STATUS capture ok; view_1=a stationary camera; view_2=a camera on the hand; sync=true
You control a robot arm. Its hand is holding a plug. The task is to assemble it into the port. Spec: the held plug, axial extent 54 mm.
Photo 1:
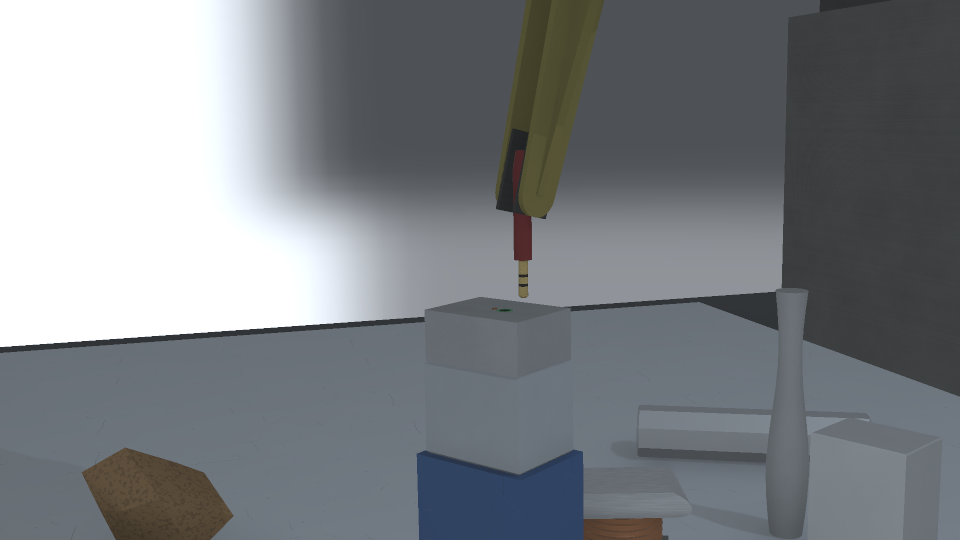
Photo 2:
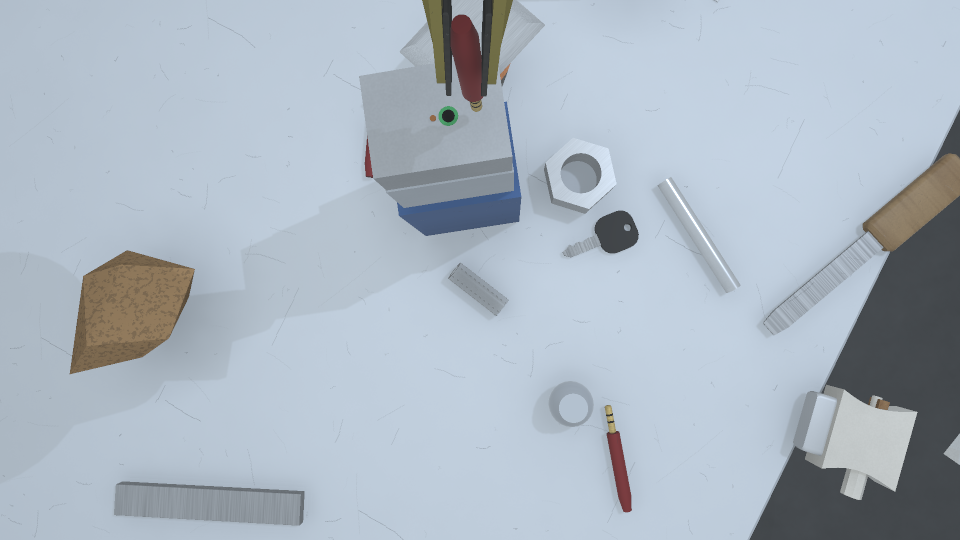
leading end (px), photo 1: (523, 297)
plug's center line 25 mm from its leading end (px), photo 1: (522, 229)
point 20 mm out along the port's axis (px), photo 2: (440, 93)
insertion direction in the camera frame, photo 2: [0.05, 0.05, 1.00]
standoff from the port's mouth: 5.9 mm
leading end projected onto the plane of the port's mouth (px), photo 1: (523, 313)
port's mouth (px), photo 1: (504, 310)

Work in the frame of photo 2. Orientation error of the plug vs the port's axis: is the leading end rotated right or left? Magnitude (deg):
0°

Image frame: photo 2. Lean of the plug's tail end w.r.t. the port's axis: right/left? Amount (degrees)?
0°
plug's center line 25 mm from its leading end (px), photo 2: (470, 75)
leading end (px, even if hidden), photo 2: (476, 106)
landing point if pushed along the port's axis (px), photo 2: (477, 112)
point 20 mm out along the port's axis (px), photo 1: (503, 257)

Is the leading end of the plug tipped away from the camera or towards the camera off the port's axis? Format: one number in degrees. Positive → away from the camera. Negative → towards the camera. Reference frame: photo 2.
0
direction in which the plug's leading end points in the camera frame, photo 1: [0.02, 0.99, 0.15]
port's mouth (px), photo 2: (448, 116)

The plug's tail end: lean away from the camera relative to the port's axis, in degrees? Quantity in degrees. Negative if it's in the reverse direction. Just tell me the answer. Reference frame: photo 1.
0
